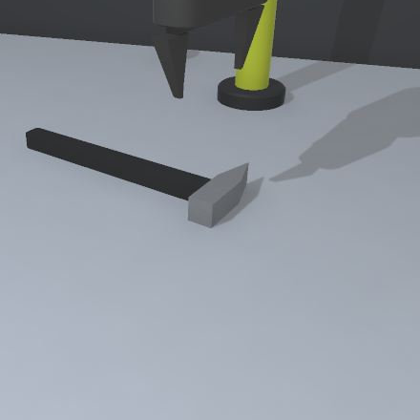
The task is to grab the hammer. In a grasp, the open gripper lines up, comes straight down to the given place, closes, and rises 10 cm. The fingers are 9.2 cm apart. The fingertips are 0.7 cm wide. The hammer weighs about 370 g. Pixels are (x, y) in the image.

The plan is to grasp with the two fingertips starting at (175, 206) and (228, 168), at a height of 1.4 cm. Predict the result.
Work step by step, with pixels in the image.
Way in: clear.
The fingers overlap it by 0.4 cm from their tips.
Width at the pads: 2.0 cm
Once gripped, the pads press on it head-on.
Weight: about 370 g
Center of mass: (202, 190), 0.2 cm horizontally from the middle of where it's gripped
The pads can hold that.
Answer: It's held firmly, and lifts cleanly.
